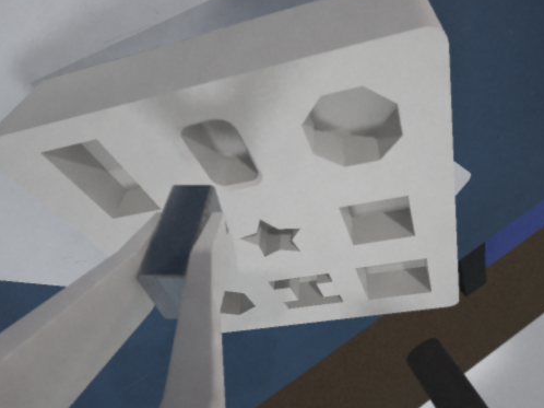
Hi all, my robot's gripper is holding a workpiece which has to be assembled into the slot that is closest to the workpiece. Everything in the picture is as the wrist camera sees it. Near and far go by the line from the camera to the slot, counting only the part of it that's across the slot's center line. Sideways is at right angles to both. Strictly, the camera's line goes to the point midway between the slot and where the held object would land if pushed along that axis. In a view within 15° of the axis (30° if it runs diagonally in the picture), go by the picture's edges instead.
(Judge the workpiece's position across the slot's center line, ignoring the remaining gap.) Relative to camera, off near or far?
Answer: Far
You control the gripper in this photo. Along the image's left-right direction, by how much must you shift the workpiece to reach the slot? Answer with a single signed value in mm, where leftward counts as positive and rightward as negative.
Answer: -1.2 mm
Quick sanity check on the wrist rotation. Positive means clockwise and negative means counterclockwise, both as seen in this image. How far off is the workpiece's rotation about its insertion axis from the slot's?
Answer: 15°
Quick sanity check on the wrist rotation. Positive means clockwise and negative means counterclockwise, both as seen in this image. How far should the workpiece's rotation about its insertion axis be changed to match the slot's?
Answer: -15°
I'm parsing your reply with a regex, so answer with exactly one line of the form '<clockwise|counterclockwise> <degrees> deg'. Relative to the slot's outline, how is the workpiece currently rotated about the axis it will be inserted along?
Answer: clockwise 15 deg
